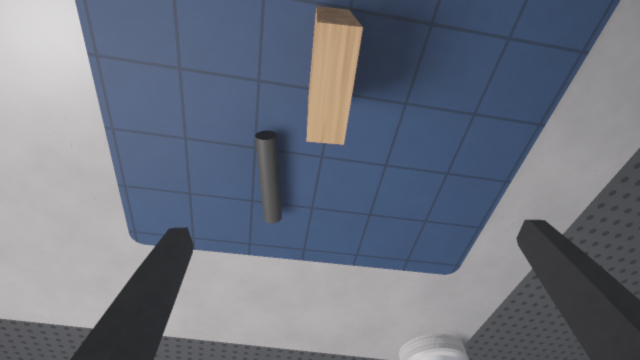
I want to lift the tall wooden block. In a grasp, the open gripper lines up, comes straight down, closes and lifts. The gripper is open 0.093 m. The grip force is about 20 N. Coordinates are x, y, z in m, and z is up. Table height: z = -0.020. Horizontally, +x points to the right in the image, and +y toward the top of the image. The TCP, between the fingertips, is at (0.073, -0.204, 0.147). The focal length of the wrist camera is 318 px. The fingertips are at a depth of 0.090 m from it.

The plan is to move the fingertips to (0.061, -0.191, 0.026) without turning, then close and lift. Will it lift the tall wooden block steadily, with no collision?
Yes.
